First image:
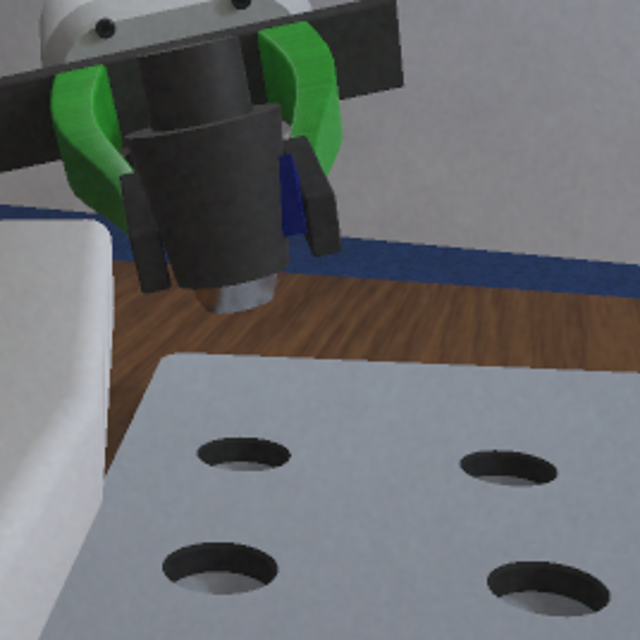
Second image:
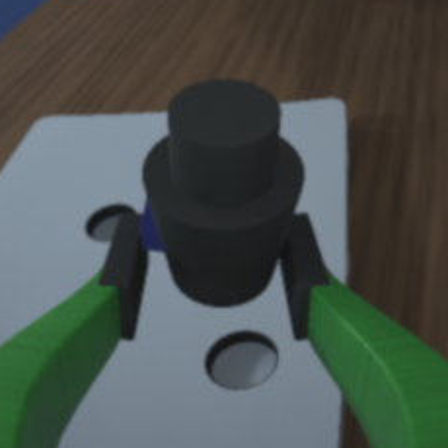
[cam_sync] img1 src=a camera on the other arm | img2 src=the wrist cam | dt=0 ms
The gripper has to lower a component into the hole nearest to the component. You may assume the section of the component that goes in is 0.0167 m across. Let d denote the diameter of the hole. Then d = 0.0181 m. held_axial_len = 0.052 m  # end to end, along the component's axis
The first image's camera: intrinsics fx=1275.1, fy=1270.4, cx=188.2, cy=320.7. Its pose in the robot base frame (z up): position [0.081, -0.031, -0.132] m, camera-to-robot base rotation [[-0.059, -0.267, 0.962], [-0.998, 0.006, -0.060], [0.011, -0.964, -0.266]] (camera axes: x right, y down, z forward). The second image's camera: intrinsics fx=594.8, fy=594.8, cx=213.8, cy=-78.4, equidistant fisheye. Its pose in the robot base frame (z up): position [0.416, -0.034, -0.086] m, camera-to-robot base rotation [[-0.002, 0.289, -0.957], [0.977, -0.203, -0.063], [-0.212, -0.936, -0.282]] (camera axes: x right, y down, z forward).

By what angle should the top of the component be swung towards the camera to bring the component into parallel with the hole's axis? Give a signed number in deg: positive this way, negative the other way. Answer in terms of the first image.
+1

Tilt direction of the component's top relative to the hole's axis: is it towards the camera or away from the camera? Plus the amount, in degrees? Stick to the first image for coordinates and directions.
1 deg away

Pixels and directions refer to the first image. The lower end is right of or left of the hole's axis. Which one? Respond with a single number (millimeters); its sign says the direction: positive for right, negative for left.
-1.5

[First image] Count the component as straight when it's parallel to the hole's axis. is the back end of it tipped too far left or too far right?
left

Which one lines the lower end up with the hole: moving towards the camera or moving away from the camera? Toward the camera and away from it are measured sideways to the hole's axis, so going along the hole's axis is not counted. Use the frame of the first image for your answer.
away

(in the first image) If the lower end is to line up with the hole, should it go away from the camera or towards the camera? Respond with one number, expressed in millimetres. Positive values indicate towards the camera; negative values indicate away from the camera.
-2.0
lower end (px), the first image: (239, 303)
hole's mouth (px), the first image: (243, 453)
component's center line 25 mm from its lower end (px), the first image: (214, 181)
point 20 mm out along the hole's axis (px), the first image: (245, 362)
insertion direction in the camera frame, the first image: [-0.01, 0.96, 0.27]
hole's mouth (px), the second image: (241, 359)
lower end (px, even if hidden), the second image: (221, 282)
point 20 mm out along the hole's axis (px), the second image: (225, 320)
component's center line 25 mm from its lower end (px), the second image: (222, 212)
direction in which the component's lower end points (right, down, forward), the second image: [0.00, 0.94, 0.33]
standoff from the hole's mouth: 33.0 mm
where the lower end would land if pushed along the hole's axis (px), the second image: (247, 353)
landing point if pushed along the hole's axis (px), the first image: (236, 457)
